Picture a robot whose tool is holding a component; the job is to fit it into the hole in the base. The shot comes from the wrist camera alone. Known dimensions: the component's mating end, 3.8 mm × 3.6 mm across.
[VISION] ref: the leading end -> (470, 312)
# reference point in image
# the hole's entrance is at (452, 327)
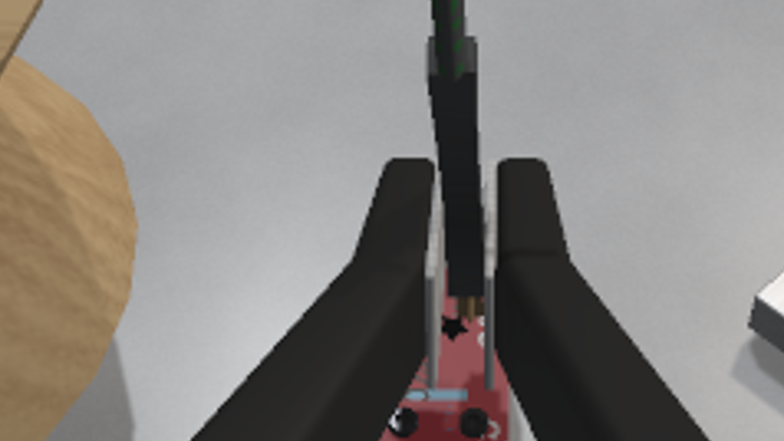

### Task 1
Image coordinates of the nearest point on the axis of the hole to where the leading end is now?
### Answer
(452, 290)

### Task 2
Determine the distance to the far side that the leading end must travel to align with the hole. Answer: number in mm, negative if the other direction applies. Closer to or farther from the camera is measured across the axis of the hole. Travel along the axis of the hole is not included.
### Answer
3.9

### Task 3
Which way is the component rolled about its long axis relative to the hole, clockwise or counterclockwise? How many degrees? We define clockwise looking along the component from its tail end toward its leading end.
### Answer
Hard to tell from this view: probably between 26° clockwise and 10° counterclockwise. A closer look or another angle would help.

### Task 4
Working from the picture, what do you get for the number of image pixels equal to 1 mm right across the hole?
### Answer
6.9

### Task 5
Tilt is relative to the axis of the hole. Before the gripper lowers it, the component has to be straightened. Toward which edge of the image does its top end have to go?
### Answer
Right

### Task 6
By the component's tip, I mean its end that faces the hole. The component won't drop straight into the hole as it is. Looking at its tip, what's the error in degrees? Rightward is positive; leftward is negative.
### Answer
+3°

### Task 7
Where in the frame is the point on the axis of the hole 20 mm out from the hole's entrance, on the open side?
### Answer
(452, 243)

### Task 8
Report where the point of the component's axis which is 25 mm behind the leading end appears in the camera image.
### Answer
(462, 199)

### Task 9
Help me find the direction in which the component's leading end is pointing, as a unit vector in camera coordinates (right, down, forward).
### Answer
[0.00, 0.68, 0.73]
